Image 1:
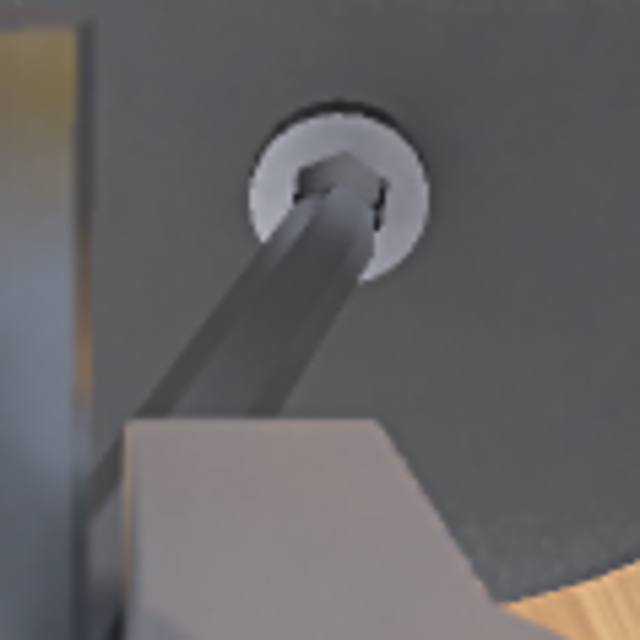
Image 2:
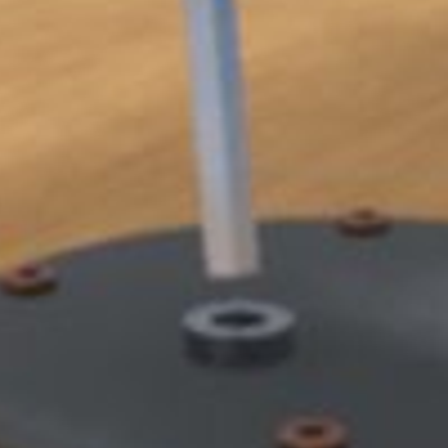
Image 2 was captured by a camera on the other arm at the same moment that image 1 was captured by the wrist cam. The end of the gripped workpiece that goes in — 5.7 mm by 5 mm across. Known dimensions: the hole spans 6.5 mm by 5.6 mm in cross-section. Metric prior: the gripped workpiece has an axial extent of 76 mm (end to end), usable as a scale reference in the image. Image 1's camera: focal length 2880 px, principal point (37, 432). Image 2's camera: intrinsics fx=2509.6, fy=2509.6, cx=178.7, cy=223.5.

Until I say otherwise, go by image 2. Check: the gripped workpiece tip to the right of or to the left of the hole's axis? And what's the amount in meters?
0.0005 m left
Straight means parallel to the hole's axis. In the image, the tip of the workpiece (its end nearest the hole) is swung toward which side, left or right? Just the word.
right
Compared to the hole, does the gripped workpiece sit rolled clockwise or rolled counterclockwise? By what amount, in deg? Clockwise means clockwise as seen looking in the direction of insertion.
6.3° counterclockwise
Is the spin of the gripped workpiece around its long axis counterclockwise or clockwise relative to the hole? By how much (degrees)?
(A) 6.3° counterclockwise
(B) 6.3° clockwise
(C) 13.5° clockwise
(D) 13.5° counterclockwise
A
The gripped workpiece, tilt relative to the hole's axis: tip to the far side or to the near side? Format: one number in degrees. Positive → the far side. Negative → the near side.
-8.2
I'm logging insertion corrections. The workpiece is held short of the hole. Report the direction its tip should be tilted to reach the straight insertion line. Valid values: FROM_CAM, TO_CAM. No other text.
FROM_CAM
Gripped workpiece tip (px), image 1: (334, 228)
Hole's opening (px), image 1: (338, 200)
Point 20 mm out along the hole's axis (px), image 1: (337, 295)
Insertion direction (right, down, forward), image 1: [0.10, -0.34, 0.93]
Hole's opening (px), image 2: (238, 319)
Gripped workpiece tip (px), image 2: (232, 275)
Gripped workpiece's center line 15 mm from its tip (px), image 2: (219, 124)
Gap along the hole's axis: 0.0047 m
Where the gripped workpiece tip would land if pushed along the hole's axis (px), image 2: (233, 319)
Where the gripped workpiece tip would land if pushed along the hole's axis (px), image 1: (335, 207)
